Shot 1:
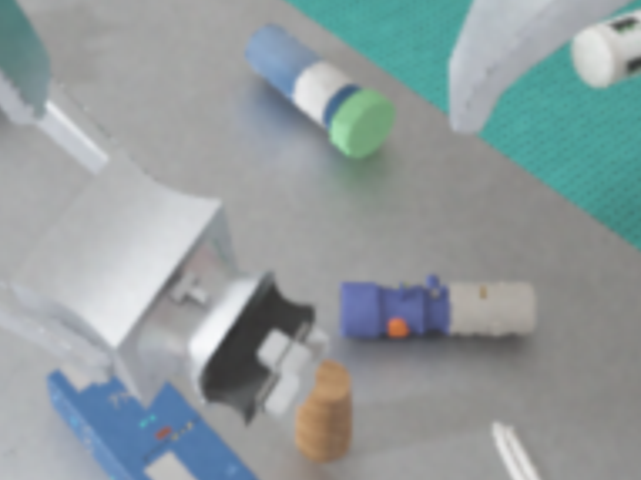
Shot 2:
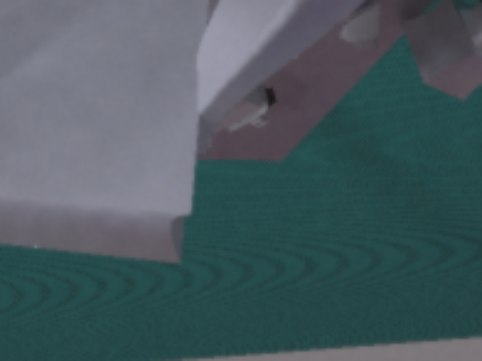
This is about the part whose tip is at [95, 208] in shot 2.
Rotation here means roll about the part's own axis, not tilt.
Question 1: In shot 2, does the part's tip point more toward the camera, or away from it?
away

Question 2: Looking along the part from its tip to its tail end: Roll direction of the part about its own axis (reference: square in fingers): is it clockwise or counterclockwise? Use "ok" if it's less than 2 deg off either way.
counterclockwise

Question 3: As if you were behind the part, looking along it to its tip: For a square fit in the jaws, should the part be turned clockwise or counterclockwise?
counterclockwise

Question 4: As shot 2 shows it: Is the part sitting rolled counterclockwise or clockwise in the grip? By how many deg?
6 deg clockwise
